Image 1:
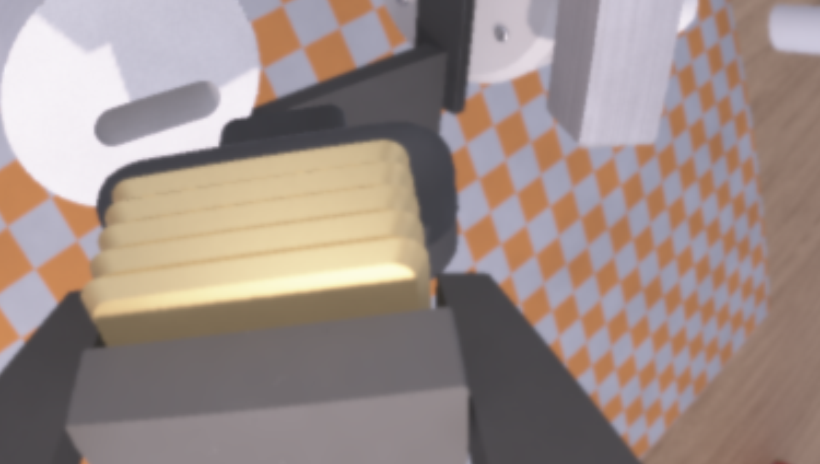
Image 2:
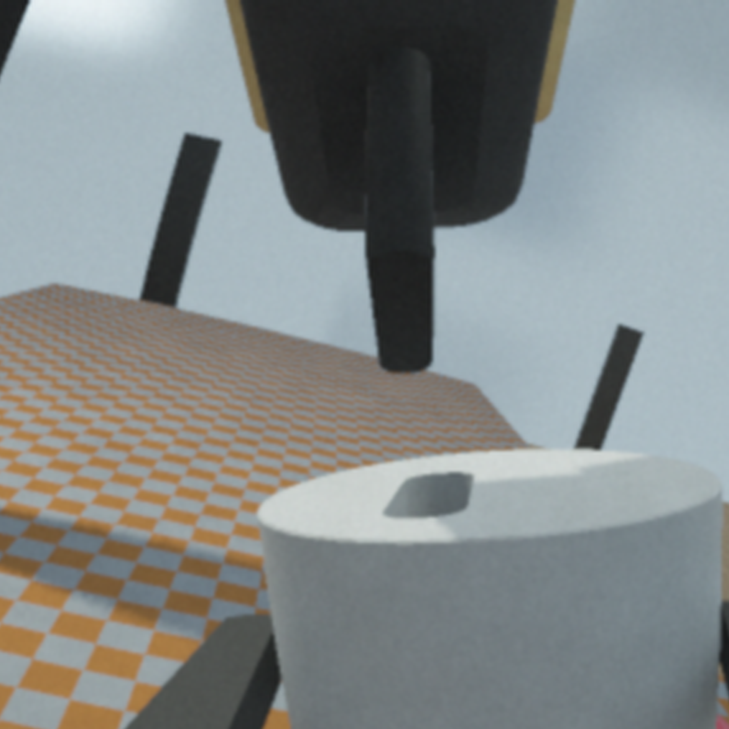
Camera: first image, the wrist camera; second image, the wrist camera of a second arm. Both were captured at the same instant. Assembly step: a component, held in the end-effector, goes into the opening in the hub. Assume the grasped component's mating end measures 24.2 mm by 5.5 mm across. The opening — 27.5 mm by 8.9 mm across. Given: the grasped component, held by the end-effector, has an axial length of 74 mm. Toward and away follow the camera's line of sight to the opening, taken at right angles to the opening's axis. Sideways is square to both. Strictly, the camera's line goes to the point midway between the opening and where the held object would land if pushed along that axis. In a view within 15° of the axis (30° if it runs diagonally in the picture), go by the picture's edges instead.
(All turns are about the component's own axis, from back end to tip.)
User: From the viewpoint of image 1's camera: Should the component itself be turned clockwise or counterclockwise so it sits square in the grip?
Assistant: Clockwise
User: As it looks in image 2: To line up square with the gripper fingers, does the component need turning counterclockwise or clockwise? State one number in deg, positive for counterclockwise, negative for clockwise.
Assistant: +7
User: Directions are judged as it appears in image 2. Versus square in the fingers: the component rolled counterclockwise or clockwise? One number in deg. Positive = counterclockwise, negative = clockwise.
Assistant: -7
